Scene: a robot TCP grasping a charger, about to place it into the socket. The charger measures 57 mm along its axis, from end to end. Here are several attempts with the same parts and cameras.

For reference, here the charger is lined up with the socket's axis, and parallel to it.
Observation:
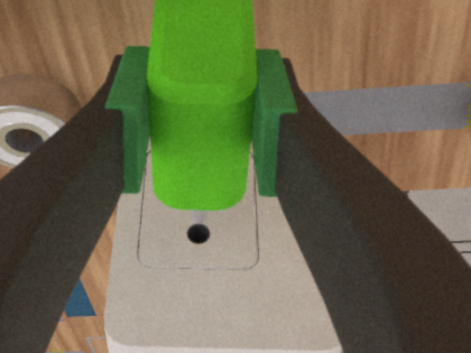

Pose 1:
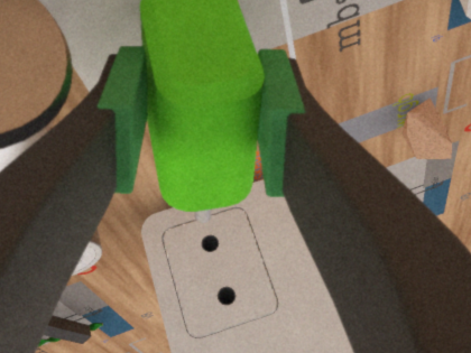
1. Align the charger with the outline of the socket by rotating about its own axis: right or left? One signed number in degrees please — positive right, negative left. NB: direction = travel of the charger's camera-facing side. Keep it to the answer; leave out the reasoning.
5
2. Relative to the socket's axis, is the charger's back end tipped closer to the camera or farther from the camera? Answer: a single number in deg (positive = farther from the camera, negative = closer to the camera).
9
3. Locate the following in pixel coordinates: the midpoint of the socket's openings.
x=218, y=269
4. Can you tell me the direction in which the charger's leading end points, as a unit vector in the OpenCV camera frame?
[-0.02, 0.74, 0.68]

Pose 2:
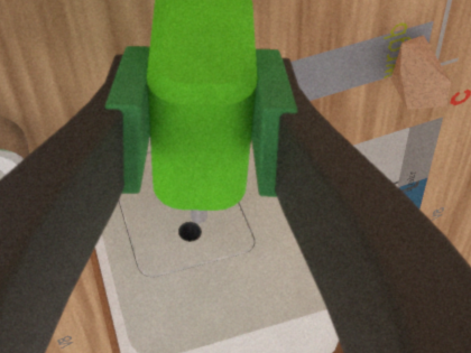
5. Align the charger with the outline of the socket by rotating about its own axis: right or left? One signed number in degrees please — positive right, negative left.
19
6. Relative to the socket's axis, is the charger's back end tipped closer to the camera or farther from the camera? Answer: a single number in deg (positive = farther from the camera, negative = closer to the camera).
-2
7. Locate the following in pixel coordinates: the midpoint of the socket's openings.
x=179, y=202
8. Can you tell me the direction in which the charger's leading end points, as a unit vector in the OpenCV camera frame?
[-0.02, 0.74, 0.68]
